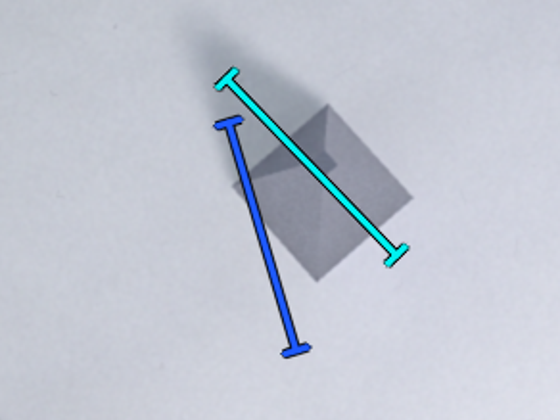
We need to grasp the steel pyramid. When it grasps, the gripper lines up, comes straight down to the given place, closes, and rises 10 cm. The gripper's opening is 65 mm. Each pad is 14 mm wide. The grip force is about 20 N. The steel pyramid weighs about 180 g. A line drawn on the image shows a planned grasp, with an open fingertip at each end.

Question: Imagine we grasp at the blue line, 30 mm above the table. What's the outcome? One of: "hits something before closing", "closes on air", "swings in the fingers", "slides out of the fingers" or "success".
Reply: closes on air
